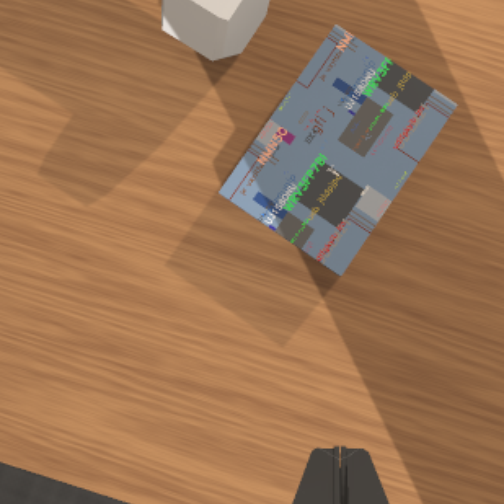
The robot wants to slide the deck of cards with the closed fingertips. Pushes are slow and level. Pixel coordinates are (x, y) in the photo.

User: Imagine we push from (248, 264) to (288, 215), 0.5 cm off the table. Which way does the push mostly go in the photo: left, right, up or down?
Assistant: up

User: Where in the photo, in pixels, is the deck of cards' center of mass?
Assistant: (338, 152)

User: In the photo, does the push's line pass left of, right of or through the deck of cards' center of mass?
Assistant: Through it

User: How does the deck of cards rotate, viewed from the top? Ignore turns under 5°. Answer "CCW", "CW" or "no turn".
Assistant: no turn
